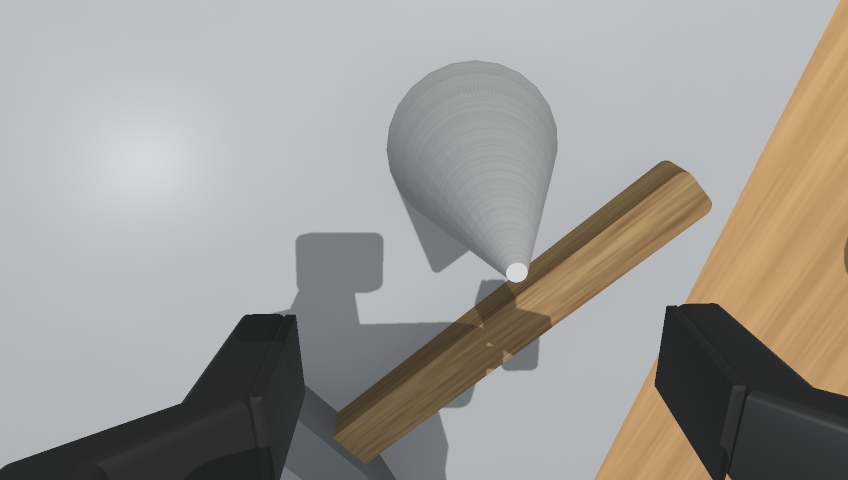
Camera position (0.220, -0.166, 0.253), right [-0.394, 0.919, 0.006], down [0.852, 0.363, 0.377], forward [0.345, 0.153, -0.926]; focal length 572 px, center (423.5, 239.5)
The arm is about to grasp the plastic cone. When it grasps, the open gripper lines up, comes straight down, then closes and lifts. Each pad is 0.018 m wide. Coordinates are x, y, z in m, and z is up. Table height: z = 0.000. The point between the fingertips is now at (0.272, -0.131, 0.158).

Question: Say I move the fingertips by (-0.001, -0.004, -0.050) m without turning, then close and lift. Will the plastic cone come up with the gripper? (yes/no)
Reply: yes

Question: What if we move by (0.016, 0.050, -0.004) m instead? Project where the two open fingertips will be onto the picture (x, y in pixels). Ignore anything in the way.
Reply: (492, 472) and (805, 465)

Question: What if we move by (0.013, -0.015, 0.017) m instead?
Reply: (175, 437) and (581, 427)
